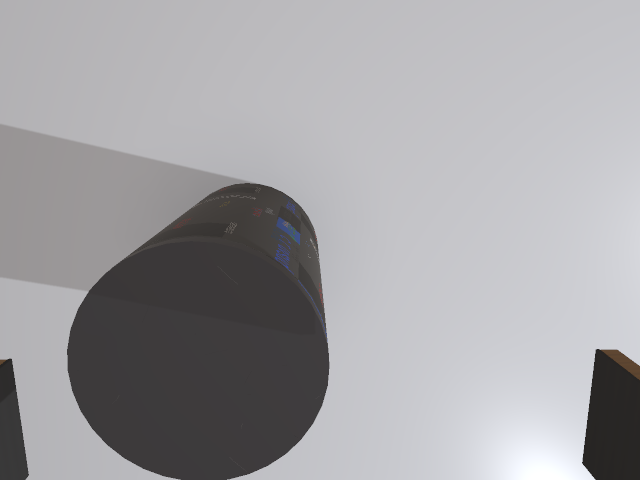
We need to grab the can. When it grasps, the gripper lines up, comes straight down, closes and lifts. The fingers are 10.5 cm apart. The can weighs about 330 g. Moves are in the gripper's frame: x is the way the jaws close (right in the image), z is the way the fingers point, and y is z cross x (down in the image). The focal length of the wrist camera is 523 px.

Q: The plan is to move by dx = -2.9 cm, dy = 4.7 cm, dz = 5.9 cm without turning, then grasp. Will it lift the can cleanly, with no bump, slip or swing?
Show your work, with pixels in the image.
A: Open fingertips: (47, 450) and (383, 443)
Their height above the table: 9.8 cm
Way in: clear.
The fingers overlap it by 2.4 cm from their tips.
They meet a corner or a slope.
That's too steep for friction to hold.
Answer: No

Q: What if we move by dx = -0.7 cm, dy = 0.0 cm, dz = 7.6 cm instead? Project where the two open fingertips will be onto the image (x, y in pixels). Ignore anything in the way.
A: (124, 288) and (445, 284)
